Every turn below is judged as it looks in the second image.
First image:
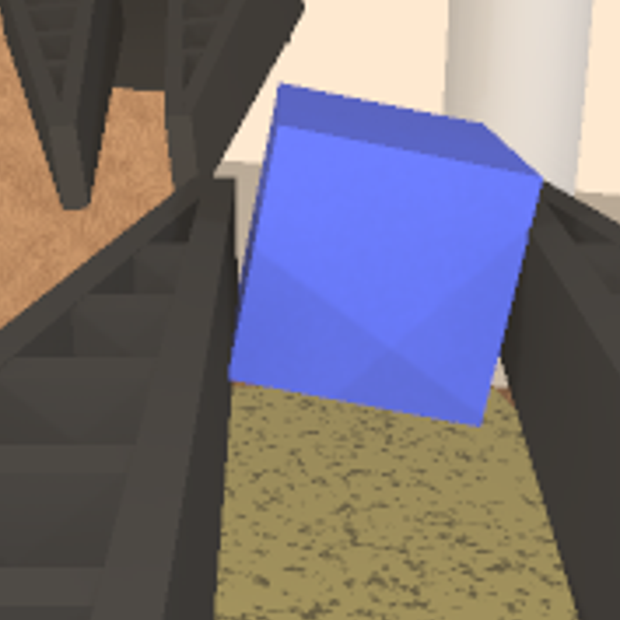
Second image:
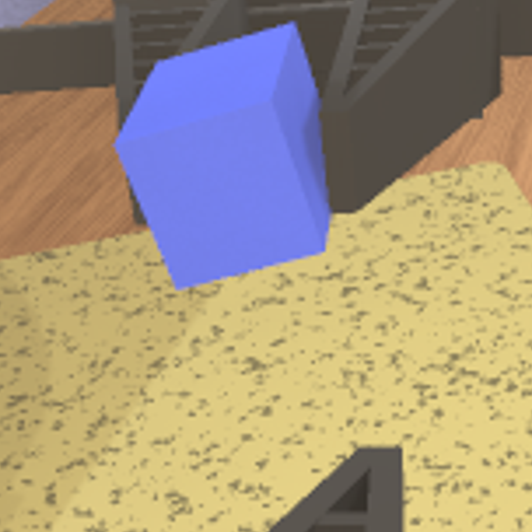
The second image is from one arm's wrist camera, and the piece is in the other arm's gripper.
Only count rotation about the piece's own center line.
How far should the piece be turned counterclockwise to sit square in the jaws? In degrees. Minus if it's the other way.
-11

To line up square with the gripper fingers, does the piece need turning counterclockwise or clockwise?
clockwise
